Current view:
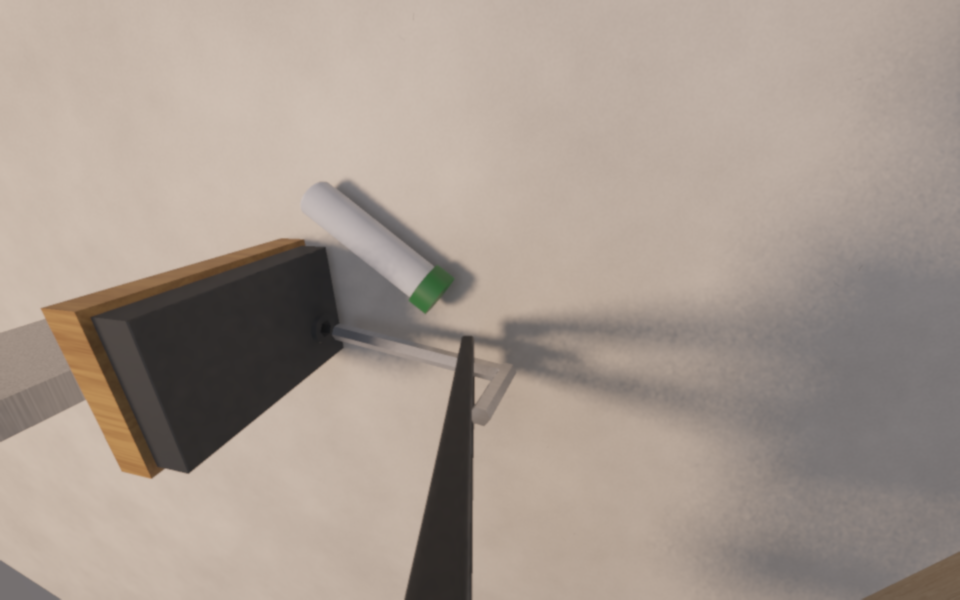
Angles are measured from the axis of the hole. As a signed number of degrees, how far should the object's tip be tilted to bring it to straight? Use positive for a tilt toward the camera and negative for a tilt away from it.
+3°

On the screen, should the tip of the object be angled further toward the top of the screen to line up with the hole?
No
